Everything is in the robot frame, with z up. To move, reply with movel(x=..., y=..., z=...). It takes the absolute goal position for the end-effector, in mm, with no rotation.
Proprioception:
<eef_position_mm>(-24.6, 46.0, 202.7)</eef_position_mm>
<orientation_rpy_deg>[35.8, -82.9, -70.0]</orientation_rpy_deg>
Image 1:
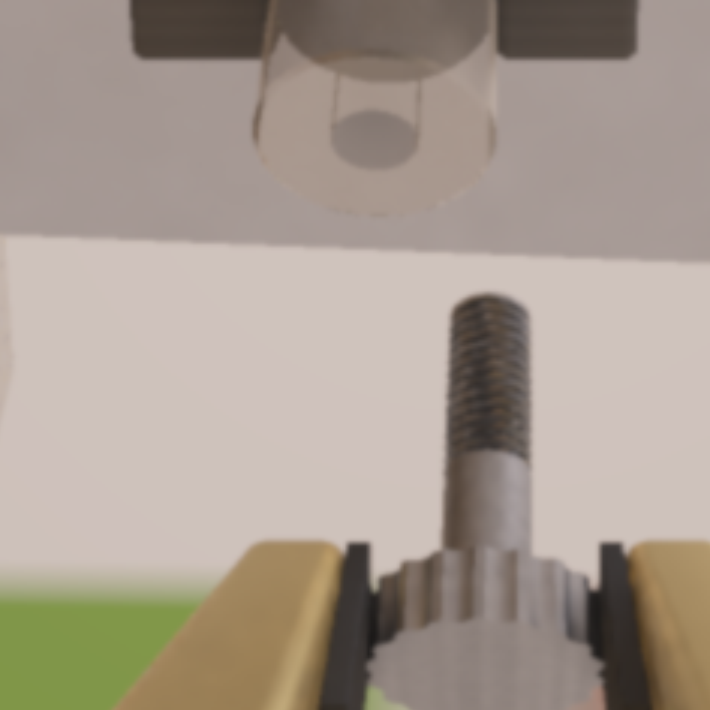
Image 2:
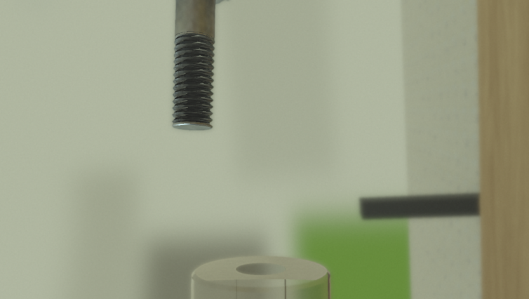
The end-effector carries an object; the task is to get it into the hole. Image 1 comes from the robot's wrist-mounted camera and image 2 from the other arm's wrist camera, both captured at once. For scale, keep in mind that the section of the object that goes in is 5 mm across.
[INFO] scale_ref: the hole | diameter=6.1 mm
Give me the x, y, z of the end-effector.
(-24.6, 46.0, 202.7)

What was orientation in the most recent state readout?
[35.8, -82.9, -70.0]

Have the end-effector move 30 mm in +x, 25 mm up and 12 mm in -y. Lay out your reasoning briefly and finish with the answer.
Now at (-24.6, 46.0, 202.7)
Move by (30.0, -12.0, 25.0)
x: -24.6 + 30.0 = 5.4
y: 46.0 - 12.0 = 34.0
z: 202.7 + 25.0 = 227.7
Answer: movel(x=5.4, y=34.0, z=227.7)
